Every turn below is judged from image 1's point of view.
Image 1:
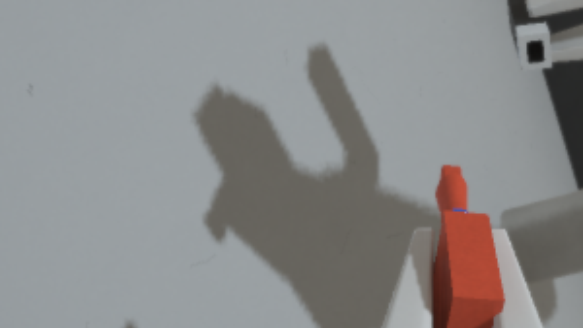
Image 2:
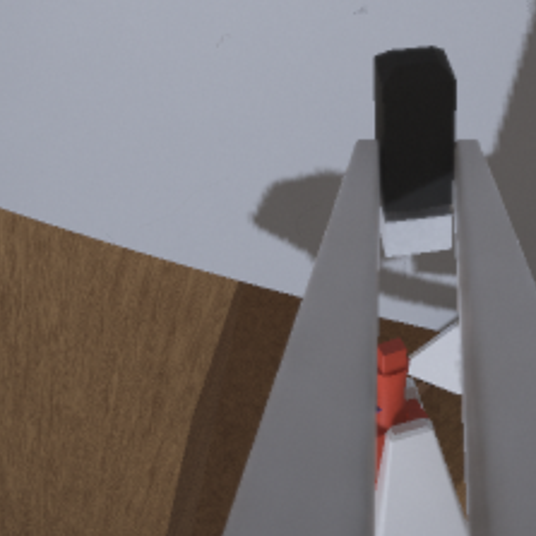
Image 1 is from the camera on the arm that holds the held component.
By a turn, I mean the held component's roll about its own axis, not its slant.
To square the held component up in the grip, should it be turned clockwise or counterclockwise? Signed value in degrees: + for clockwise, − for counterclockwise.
-8
